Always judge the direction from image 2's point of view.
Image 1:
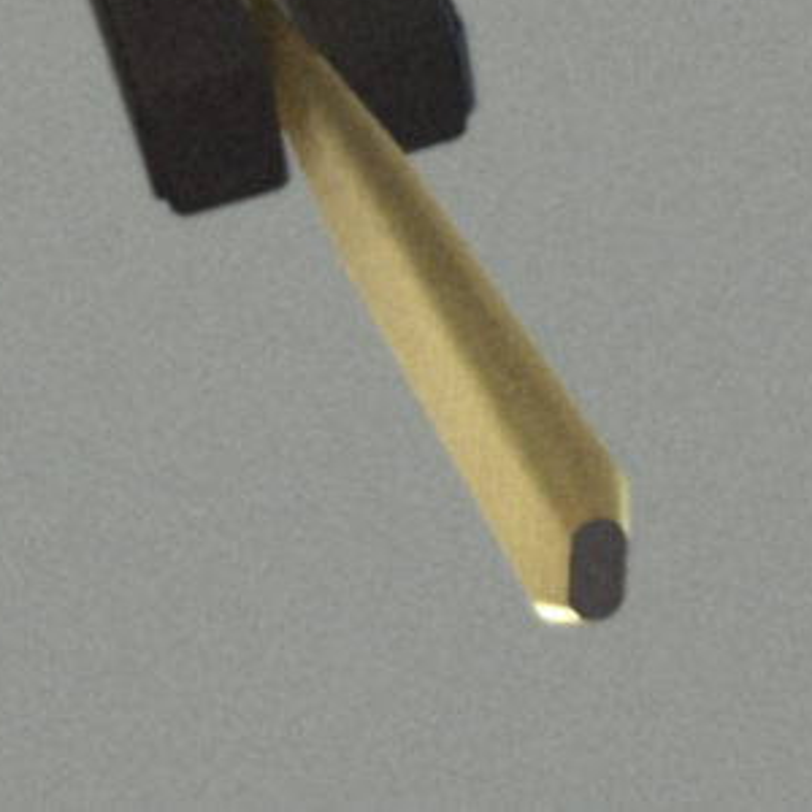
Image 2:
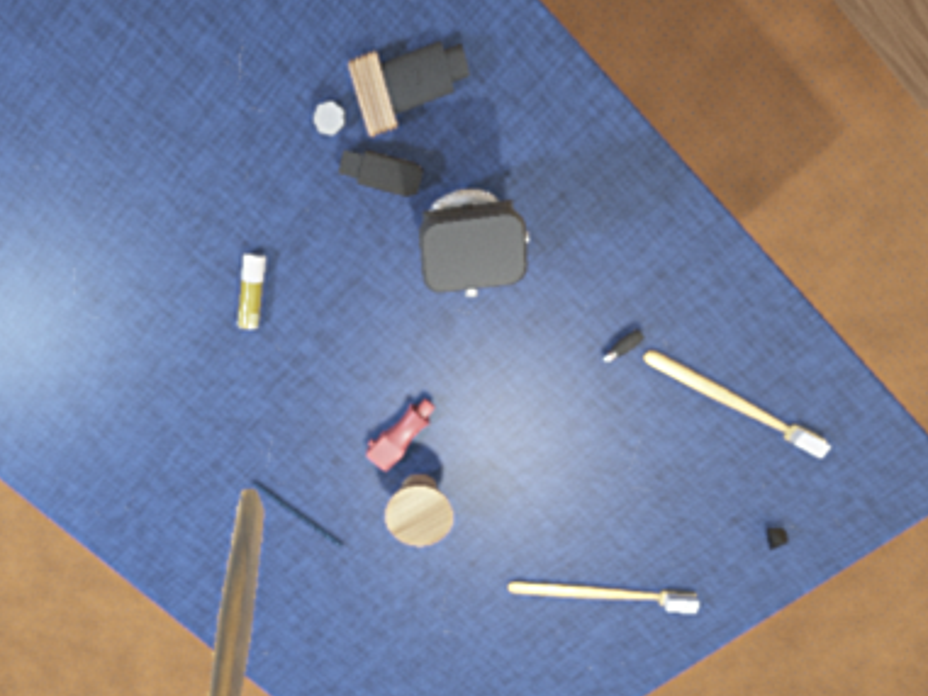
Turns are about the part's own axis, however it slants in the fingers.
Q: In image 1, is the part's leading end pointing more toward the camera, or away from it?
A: toward

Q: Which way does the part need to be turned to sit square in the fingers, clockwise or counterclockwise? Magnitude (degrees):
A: clockwise, 15°
